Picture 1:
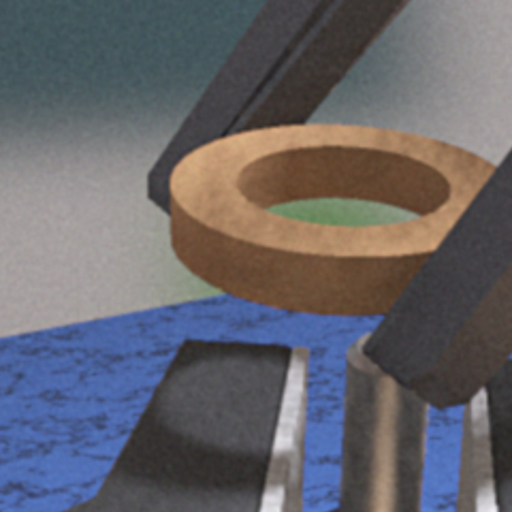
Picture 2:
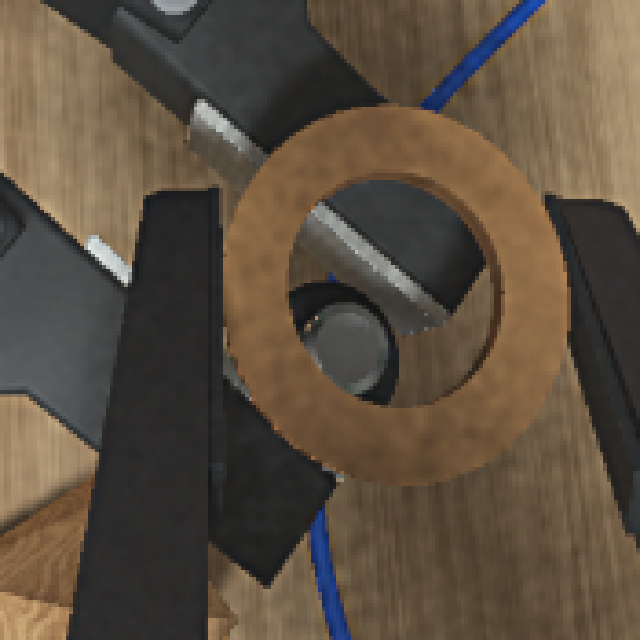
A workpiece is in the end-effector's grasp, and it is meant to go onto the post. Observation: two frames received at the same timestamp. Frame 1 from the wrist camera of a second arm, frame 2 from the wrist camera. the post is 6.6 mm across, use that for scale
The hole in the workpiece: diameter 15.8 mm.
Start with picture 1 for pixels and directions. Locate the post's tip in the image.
(389, 346)

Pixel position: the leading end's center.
(341, 239)

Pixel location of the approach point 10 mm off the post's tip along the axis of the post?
(397, 226)

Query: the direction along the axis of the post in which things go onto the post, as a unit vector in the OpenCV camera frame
[-0.05, 0.95, 0.31]

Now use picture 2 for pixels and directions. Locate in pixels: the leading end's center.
(387, 290)

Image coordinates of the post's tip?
(347, 347)

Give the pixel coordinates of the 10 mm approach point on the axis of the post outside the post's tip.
(361, 339)

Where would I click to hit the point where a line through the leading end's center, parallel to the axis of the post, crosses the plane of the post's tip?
(374, 300)

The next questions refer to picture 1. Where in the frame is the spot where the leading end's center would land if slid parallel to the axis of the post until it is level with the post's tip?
(336, 345)

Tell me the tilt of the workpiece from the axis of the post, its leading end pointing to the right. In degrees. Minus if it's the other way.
0

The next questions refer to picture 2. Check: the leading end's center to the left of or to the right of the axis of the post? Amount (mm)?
Right, 2.3 mm

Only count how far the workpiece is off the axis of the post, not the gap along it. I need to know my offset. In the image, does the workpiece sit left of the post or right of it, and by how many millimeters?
Right of it, 2.3 mm
